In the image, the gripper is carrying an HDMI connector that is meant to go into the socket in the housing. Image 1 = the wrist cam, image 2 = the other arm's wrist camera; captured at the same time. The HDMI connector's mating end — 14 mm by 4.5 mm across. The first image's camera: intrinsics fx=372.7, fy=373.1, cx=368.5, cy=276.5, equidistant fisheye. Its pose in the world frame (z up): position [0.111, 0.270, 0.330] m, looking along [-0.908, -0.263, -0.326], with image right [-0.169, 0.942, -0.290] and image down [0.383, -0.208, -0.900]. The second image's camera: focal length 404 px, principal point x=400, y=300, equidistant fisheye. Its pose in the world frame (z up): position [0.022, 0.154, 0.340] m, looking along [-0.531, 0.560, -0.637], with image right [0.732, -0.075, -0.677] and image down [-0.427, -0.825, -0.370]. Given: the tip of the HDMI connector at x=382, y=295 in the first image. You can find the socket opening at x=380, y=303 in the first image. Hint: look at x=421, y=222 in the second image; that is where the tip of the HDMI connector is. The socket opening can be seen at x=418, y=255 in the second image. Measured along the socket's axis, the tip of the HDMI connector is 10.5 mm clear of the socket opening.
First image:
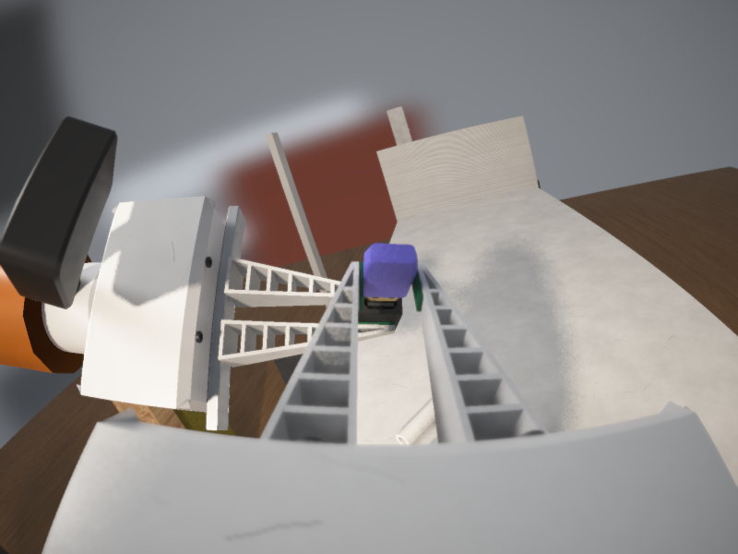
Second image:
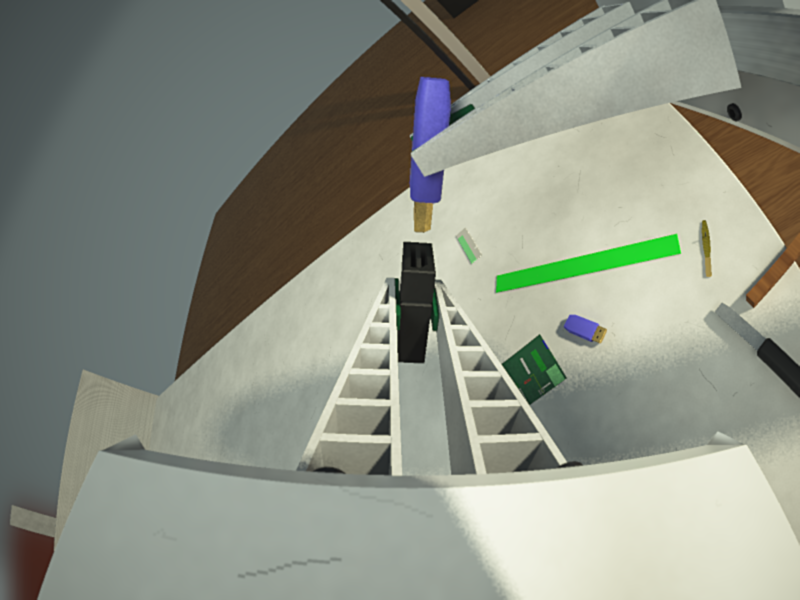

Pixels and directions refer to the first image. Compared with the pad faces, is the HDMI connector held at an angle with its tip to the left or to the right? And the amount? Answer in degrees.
0°
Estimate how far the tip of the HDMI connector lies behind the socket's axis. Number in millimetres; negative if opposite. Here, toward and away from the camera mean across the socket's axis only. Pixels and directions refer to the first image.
0.0
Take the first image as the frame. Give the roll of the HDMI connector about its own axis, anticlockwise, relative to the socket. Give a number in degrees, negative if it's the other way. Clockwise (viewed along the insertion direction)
0
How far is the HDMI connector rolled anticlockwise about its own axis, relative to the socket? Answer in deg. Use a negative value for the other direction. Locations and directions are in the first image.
0
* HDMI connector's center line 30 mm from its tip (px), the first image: x=389, y=266
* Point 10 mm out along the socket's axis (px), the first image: x=382, y=296
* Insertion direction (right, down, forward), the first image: [-0.04, 0.37, 0.93]
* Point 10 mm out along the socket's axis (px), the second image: x=421, y=224
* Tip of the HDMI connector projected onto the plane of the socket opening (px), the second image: x=418, y=255
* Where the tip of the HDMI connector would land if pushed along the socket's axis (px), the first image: x=380, y=303
